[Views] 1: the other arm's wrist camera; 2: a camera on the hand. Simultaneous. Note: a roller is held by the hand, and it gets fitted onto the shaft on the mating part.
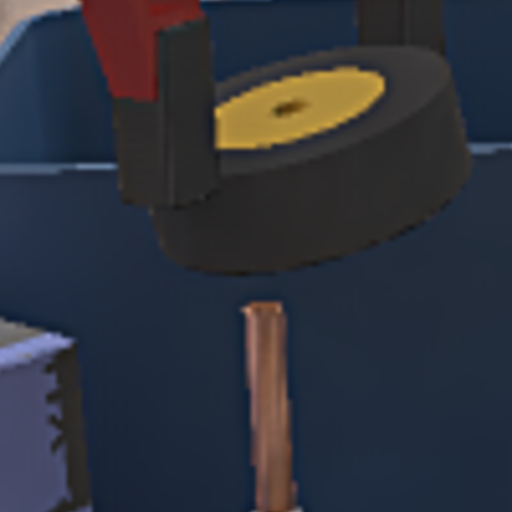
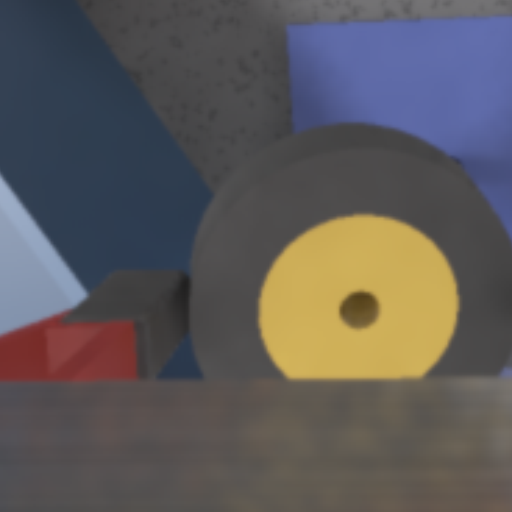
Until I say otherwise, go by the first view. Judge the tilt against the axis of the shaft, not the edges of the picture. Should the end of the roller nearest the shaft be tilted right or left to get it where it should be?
left

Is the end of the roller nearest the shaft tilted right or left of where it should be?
right
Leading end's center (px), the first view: x=316, y=205
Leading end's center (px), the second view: x=348, y=271
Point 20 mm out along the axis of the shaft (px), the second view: x=440, y=293
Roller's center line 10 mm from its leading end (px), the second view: x=356, y=299
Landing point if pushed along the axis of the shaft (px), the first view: x=320, y=278
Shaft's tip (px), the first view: x=263, y=305

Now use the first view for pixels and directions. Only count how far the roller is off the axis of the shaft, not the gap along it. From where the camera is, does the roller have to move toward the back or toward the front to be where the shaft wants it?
front

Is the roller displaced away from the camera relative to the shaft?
Yes

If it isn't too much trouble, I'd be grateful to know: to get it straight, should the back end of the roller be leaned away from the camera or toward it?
Away
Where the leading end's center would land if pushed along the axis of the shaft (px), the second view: x=354, y=253
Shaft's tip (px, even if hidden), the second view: x=442, y=255
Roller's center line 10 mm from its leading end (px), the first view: x=296, y=133
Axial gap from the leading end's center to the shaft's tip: 10 mm
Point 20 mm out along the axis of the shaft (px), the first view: x=253, y=149

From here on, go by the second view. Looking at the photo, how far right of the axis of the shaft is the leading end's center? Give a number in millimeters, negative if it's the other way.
-12
